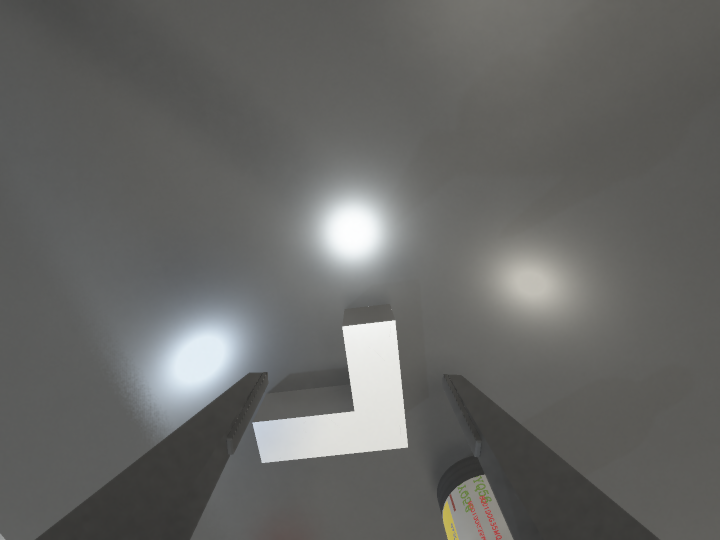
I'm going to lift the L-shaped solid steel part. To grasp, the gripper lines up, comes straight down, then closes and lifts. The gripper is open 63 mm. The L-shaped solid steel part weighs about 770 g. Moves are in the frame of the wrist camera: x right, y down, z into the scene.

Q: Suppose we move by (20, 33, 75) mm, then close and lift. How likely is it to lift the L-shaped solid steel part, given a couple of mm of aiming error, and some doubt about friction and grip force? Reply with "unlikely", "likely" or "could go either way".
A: could go either way

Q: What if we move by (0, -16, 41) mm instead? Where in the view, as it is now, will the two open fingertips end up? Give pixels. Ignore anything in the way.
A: (293, 316) and (419, 317)

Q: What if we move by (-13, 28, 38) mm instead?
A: (266, 407) and (395, 408)

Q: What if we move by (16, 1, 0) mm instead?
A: (312, 380) and (485, 382)

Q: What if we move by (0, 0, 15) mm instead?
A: (279, 363) and (431, 365)
